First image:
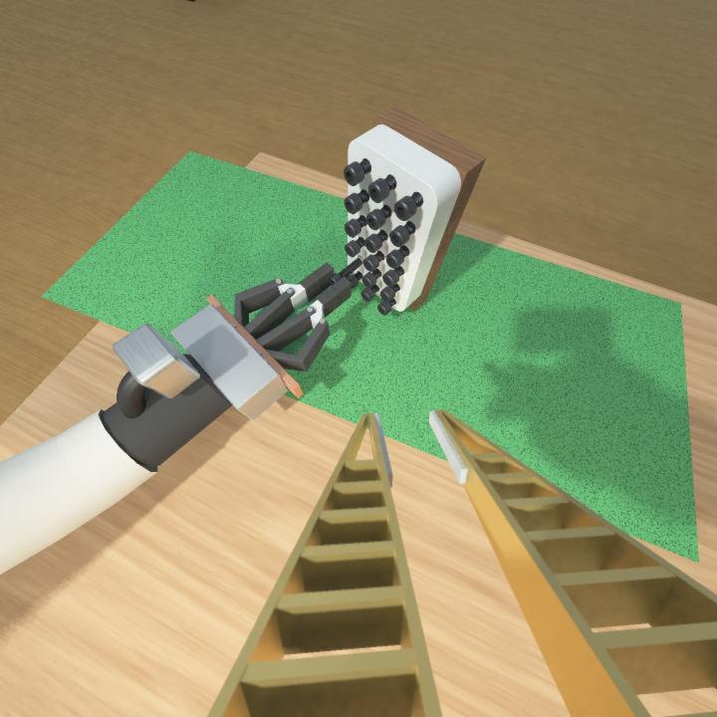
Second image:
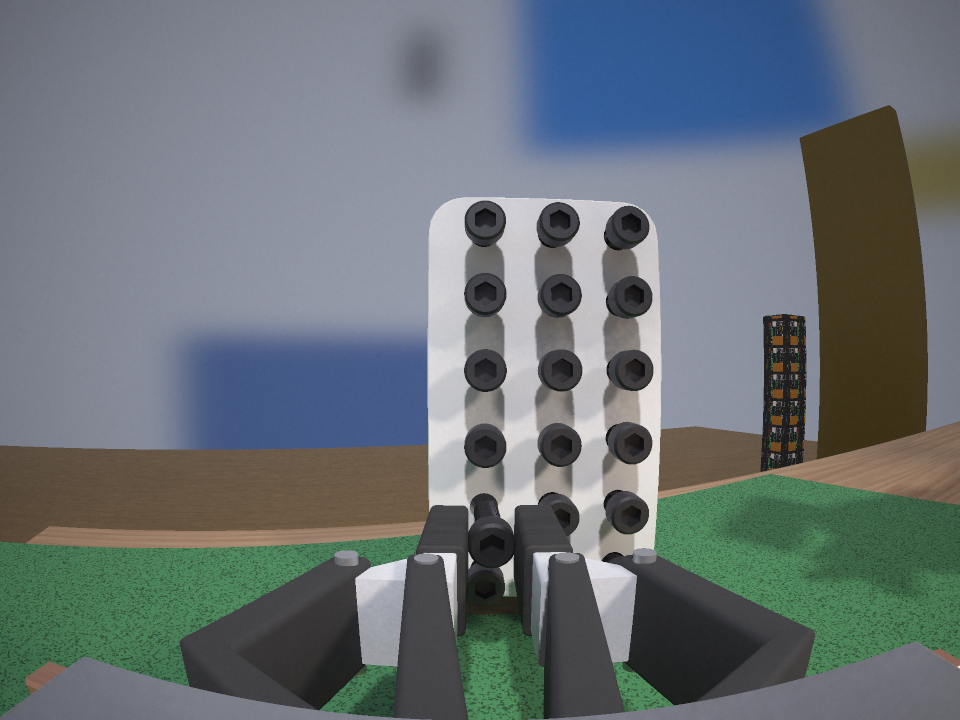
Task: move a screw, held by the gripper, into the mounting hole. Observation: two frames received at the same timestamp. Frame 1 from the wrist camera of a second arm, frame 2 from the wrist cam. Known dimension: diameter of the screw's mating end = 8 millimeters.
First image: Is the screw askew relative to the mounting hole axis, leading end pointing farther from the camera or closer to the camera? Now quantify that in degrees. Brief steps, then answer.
If it were straight, the screw would be seen about 60° from end-on
It's seen about 59° from end-on
Its rear end leans 60 - 59 = 1° closer to the camera, so its leading end points farther from the camera
Answer: 1° farther

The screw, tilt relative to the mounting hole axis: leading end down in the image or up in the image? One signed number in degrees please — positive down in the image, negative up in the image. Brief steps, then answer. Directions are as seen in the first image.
Leading end at (359, 261)
30 mm back along its center line: (337, 279)
If it were straight, that would be at (337, 279)
The difference has a component of 0.4 px down in the image
At about 1.12 px/mm, that's 0.4 / 1.12 = 0.4 mm
Its rear end leans asin(0.4 / 30) = 1° that way, so its leading end points up in the image
Answer: -1
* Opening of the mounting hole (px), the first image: (360, 259)
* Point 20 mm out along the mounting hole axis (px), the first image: (346, 271)
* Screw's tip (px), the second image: (485, 509)
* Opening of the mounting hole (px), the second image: (483, 506)
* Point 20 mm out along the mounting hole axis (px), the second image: (485, 524)
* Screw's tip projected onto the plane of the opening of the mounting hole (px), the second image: (485, 507)
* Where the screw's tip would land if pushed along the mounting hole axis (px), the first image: (361, 259)

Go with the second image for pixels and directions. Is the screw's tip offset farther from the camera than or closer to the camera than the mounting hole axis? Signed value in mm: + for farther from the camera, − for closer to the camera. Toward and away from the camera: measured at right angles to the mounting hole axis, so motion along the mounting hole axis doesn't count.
+0.4
